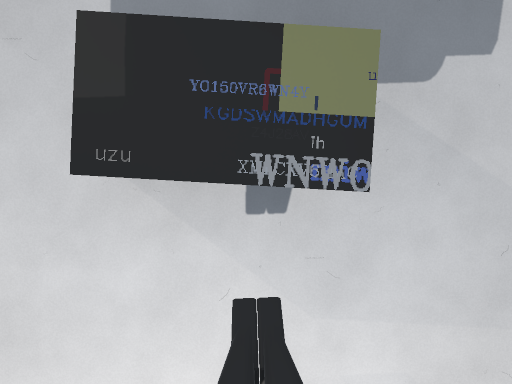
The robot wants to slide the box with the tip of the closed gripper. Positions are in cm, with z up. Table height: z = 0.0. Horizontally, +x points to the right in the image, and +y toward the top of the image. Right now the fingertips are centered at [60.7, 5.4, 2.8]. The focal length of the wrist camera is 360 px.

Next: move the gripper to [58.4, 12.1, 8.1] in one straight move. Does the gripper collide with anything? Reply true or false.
false
